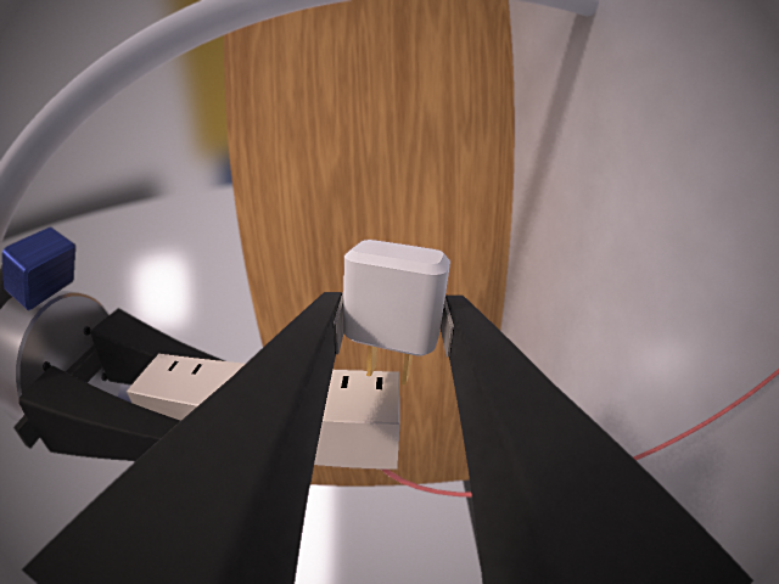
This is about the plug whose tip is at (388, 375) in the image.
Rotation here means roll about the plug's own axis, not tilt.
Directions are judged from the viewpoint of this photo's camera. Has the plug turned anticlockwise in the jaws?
No

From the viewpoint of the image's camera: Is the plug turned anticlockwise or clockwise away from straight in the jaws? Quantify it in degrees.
Clockwise, 15°

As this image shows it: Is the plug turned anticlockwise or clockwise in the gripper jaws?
Clockwise

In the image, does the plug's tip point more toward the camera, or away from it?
Away

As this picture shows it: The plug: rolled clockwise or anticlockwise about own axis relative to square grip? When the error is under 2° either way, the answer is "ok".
Clockwise
